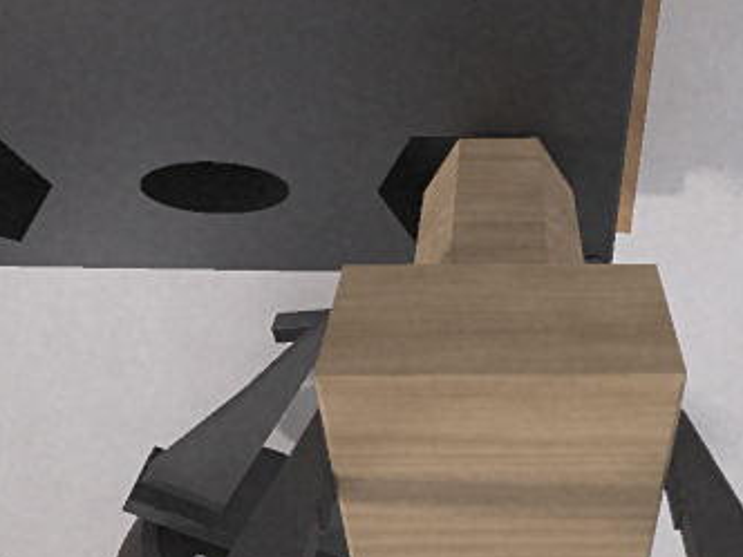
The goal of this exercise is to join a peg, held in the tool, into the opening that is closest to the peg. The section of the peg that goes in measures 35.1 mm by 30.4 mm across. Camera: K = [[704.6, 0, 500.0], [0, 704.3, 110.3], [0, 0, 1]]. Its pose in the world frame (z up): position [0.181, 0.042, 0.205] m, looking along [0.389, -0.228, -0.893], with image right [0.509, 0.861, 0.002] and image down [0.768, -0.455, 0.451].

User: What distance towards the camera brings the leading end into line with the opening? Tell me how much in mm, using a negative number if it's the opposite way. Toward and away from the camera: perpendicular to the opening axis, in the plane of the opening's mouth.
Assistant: -2.5

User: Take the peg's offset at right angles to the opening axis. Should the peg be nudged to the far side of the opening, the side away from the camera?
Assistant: Yes

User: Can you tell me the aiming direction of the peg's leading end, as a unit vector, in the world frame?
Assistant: [-0.06, 0.03, -1.00]

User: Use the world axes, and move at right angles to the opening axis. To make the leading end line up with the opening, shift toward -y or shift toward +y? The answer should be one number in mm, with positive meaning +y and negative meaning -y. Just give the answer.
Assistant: -10.9

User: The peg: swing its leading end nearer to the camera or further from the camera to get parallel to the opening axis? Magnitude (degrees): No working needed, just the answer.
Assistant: 4 degrees further

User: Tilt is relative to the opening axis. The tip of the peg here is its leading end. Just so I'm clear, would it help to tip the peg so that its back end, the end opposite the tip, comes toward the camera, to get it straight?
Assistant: Yes

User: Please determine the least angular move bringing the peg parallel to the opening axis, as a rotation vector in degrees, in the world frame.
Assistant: [-2, -3, 0]

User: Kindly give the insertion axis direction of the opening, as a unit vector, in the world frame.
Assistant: [0.00, 0.00, -1.00]

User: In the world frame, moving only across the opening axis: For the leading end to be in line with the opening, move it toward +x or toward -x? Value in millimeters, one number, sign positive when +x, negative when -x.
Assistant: -4.4

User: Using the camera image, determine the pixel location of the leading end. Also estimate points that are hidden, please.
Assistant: (498, 189)

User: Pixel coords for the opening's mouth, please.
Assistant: (450, 192)

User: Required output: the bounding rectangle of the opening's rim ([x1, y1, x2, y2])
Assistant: [380, 136, 520, 244]

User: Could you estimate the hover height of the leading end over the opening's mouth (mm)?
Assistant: 1.1

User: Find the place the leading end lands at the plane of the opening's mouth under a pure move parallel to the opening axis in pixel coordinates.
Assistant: (498, 186)

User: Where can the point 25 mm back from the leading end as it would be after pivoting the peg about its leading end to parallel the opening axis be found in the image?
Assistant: (498, 255)
